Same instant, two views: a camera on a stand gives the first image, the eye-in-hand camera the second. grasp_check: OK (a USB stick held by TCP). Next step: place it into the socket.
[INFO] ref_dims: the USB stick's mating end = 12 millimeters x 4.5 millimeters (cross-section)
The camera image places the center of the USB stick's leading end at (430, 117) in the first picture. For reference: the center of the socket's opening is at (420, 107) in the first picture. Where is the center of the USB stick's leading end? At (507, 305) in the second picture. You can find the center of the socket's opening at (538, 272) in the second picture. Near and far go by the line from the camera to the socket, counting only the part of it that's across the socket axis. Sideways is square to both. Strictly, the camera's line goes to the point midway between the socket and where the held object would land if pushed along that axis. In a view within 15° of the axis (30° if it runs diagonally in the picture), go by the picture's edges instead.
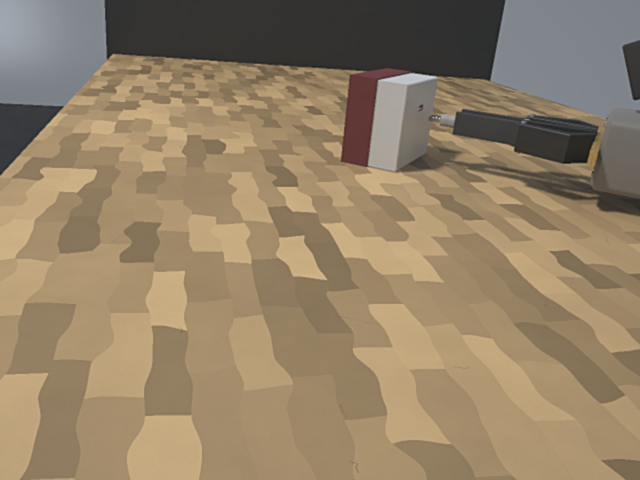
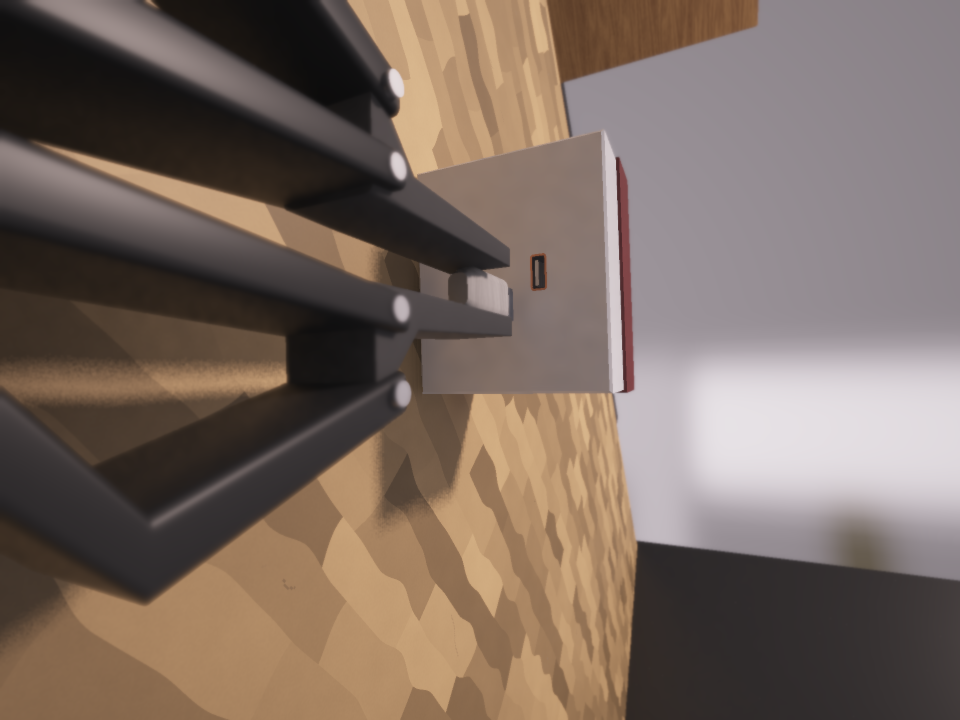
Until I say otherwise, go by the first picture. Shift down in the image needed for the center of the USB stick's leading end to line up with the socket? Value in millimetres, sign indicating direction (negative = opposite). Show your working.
Tip at (430, 117), socket at (420, 107)
Gap along the axis ≈ 7.3 mm
Pushed straight in, it lands at (423, 116)
Its miss has a component of 8.2 px down in the image
Scale that way ≈ 1.05 px/mm
Offset = 8.2 / 1.05 = 7.8 mm
=> -7.8
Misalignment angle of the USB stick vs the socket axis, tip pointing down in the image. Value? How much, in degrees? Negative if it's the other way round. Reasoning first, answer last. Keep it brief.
Tip at (430, 117)
20 mm back along its center line: (450, 121)
If it were straight, that would be at (450, 121)
The difference has a component of 0.0 px up in the image
At about 1.06 px/mm, that's 0.0 / 1.06 = 0.0 mm
Its tail end leans asin(0.0 / 20) = 0° that way
=> 0
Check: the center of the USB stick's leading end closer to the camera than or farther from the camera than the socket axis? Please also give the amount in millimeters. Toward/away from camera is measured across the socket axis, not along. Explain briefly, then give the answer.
The first picture: tip at (430, 117), socket at (420, 107)
The second picture: tip at (507, 305), socket at (538, 272)
Let g be the gap along the axis, d the offset away from the first picture's camera, and s the offset downward in the first picture
s ≈ 7.8 mm
In the first picture it looks 10.9 mm out along the axis: 0.96 g + 0.28 d = 10.9
In the second picture it looks 16.2 mm across the axis (down is positive): 0.9 d + 0.44 s = 16.2
Solving: g = 7.2 mm, d = 14.2 mm
=> 14.2 mm farther
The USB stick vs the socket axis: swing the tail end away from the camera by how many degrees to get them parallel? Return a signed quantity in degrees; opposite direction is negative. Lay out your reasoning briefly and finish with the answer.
If it were straight, the USB stick would be seen about 75° from end-on
It's seen about 75° from end-on
Its tail end leans 75 - 75 = 0°
=> 0
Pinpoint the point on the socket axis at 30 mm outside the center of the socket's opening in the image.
(451, 112)
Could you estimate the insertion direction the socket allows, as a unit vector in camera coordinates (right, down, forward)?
[-0.89, -0.24, 0.39]
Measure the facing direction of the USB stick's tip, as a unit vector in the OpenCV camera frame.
[-0.89, -0.24, 0.39]
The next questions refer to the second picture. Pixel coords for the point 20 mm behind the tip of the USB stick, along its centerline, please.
(485, 298)
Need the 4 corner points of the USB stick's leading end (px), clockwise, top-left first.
(501, 290), (512, 288), (513, 321), (502, 322)
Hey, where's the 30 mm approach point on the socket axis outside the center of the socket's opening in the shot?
(509, 254)
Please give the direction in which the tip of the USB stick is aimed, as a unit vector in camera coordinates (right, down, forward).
[0.42, 0.01, 0.91]
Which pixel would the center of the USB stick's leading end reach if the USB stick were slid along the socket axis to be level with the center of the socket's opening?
(514, 307)
